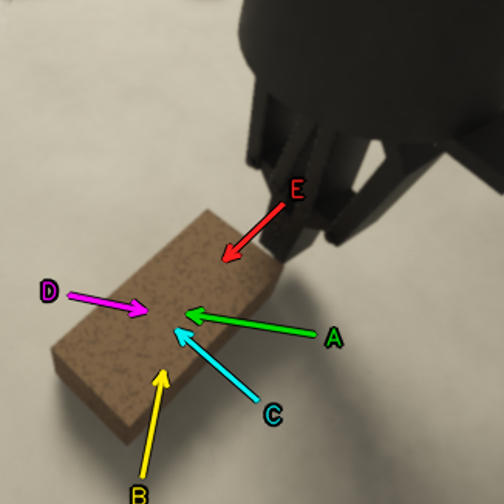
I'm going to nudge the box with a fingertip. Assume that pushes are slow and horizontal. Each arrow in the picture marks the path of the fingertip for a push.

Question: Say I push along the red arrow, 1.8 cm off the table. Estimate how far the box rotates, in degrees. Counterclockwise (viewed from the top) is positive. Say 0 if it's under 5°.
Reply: 0
